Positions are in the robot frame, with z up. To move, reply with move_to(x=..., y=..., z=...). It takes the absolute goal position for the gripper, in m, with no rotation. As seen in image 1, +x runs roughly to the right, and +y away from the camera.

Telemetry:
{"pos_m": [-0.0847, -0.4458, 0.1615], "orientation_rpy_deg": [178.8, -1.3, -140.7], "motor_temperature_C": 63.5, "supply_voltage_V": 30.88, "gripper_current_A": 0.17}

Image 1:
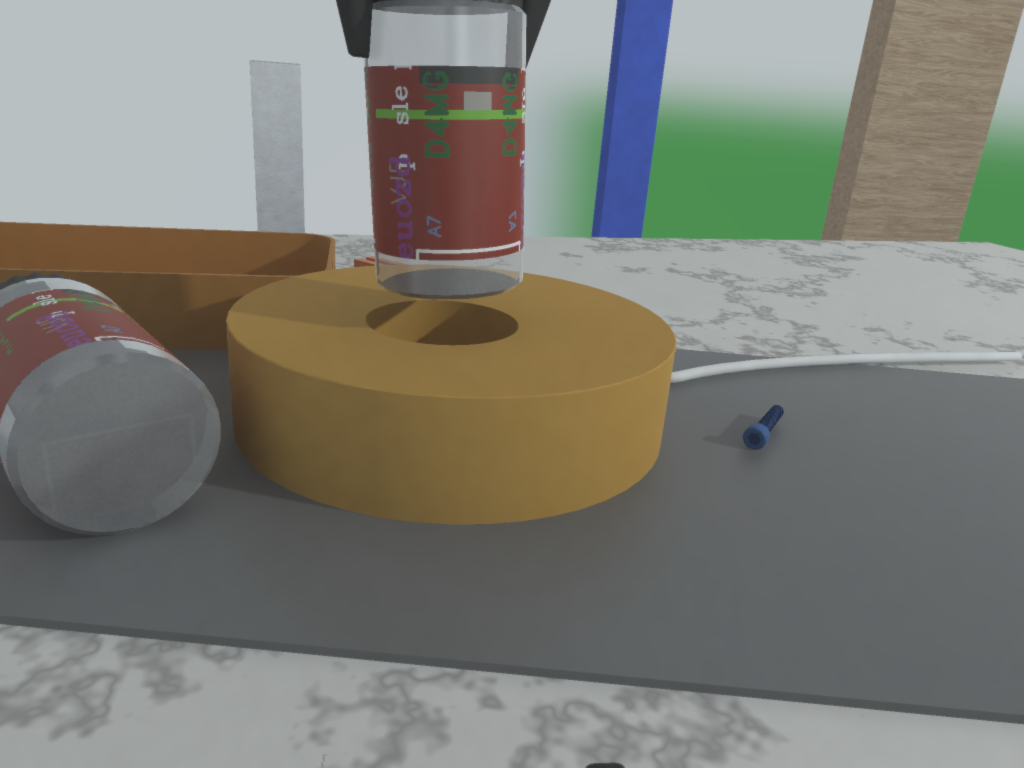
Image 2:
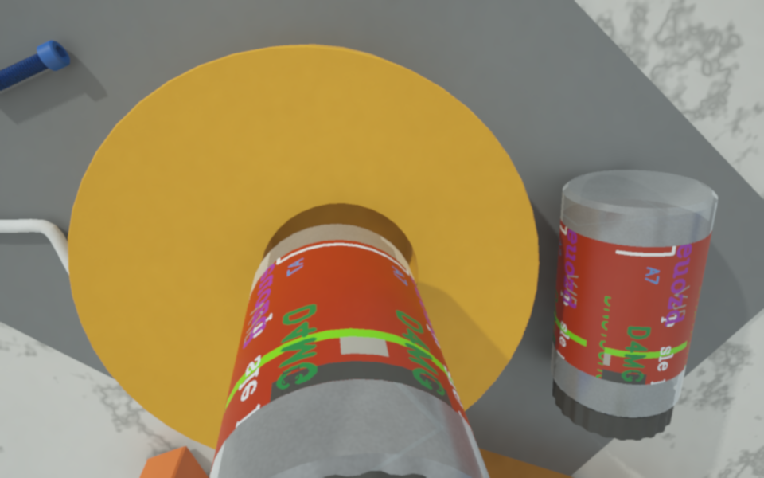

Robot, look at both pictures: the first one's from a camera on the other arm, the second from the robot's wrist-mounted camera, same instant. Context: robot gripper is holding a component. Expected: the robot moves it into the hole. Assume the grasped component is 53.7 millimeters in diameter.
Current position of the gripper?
[-0.0847, -0.4458, 0.1615]
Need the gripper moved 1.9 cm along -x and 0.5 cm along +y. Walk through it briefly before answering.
Now at [-0.0847, -0.4458, 0.1615]
Move by [-0.0190, 0.0050, 0.0000]
x: -0.0847 - 0.0190 = -0.1037
y: -0.4458 + 0.0050 = -0.4408
z: 0.1615 + 0.0000 = 0.1615
So: move_to(x=-0.1037, y=-0.4408, z=0.1615)
